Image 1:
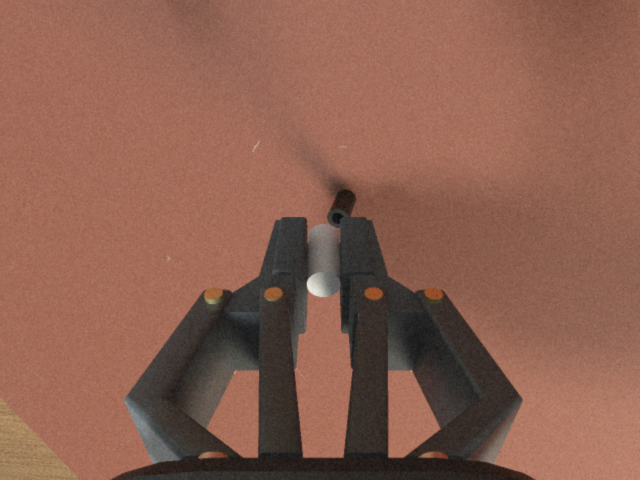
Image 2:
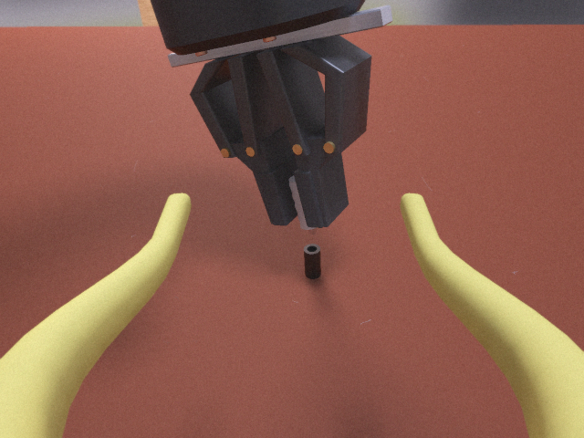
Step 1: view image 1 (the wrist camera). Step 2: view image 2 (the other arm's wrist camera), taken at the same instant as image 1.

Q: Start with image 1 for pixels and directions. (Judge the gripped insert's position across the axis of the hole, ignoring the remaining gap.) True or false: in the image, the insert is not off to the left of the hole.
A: False
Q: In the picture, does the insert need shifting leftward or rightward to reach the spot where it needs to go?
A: It needs shifting rightward.
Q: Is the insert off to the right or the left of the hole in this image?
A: The left
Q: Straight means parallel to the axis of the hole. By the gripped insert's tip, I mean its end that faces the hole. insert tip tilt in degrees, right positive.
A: -13
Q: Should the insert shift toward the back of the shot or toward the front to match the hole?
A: Toward the back
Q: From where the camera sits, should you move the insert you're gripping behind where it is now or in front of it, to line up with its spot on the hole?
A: Behind
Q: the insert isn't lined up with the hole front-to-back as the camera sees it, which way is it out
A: forward, toward the camera
